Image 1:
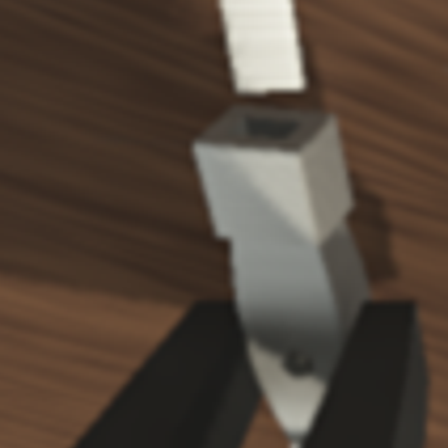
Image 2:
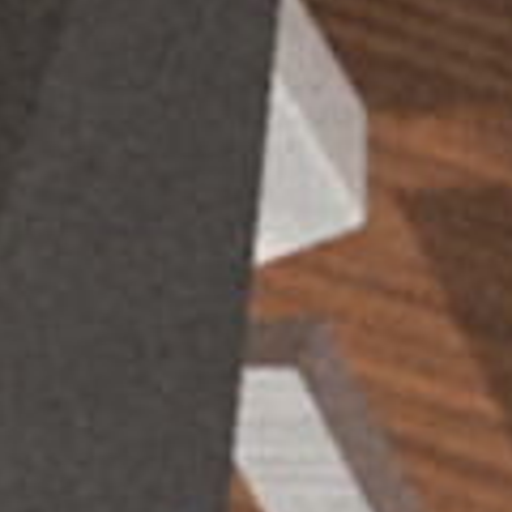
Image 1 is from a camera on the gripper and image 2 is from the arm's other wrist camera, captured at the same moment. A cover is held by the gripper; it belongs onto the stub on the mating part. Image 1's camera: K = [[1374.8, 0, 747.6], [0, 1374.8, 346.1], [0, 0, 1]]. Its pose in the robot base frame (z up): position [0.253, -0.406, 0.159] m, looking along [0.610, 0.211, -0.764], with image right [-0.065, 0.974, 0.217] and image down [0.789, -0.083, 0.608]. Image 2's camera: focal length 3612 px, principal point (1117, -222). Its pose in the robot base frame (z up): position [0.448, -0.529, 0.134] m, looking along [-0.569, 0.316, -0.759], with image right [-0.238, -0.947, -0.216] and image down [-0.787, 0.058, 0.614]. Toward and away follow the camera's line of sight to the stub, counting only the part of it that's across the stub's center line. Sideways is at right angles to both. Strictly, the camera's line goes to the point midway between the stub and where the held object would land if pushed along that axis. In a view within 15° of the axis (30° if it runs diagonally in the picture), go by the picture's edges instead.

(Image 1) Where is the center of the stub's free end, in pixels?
(271, 81)
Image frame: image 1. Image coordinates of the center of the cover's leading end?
(264, 128)
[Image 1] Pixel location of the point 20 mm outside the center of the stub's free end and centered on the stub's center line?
(296, 236)
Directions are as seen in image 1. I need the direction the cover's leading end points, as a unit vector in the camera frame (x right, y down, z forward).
[0.00, -0.80, -0.60]
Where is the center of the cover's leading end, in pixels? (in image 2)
(254, 207)
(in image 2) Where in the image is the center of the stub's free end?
(253, 342)
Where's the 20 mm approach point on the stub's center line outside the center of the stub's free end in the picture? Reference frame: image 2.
(104, 65)
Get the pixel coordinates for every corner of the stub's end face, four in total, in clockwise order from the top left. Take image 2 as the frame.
(213, 317), (322, 316), (294, 368), (184, 369)
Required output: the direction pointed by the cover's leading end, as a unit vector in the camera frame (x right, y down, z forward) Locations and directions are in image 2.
[0.30, 0.76, 0.57]
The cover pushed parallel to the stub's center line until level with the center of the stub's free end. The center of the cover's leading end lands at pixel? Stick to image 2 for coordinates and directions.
(304, 303)
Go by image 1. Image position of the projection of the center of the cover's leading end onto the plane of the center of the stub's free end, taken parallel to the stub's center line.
(255, 70)
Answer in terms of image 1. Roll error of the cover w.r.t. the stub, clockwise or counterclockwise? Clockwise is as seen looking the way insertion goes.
Counterclockwise
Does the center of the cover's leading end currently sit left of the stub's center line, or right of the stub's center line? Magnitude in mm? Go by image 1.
Left, 1 mm
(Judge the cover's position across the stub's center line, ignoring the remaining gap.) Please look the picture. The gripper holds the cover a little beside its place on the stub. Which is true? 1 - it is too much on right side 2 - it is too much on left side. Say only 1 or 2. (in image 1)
2
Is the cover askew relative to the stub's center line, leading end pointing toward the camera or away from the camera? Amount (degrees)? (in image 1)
Away, 2 degrees
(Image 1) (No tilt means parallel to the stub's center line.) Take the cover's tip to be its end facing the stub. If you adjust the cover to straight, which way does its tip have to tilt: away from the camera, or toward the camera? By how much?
Toward the camera, 2 degrees
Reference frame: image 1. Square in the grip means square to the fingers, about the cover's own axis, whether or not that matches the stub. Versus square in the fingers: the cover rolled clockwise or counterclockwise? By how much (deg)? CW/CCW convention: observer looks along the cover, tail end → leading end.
Counterclockwise, 11 degrees
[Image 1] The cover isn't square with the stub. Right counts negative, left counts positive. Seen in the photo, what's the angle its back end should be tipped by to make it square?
3°
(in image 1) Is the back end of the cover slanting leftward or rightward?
It slants rightward.
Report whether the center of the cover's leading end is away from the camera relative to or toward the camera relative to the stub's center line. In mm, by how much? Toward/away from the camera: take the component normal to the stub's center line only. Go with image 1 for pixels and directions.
Away, 3 mm
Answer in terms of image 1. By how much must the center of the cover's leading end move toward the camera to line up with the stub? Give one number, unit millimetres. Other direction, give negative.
3
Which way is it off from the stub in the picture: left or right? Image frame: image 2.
Right
